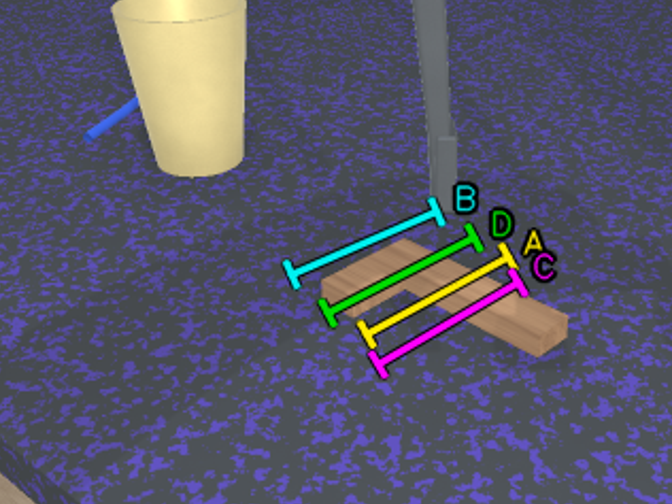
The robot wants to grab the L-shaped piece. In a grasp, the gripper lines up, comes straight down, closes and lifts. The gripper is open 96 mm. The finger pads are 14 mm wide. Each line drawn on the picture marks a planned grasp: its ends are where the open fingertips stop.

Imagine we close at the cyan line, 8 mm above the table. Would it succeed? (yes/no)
no
